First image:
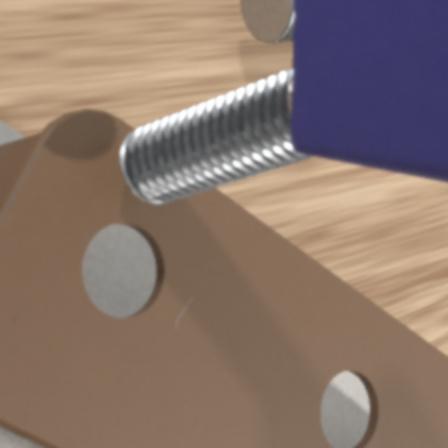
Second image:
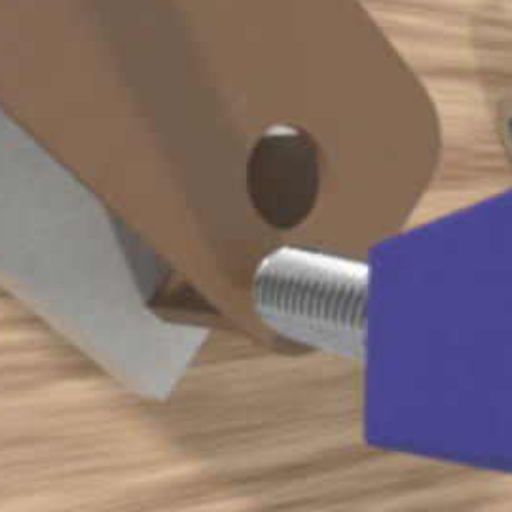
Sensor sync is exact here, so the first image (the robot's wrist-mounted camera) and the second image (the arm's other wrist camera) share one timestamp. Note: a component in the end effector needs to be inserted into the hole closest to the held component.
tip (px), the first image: (149, 165)
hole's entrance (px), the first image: (124, 270)
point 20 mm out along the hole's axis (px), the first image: (251, 258)
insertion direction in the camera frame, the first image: [-0.68, 0.14, 0.72]
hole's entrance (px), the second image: (289, 178)
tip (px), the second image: (290, 289)
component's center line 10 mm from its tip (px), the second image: (351, 306)
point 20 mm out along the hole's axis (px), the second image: (443, 175)
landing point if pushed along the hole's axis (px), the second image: (266, 287)
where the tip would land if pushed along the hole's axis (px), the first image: (129, 170)

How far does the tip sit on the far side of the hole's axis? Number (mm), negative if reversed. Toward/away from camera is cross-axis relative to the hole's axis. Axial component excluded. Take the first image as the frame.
2.3

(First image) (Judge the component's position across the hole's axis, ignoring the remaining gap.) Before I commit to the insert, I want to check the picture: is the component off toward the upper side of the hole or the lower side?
It's off toward the upper side in the picture.

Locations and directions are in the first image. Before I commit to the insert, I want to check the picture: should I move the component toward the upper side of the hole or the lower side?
Move it toward the lower side in the picture.

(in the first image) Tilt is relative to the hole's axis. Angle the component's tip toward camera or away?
away

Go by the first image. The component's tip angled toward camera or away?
toward

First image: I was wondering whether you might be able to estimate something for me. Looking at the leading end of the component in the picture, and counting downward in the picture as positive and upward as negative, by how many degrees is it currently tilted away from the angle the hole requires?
+5°

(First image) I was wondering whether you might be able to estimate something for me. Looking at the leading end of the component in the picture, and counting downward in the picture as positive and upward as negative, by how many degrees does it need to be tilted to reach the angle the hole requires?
-5°
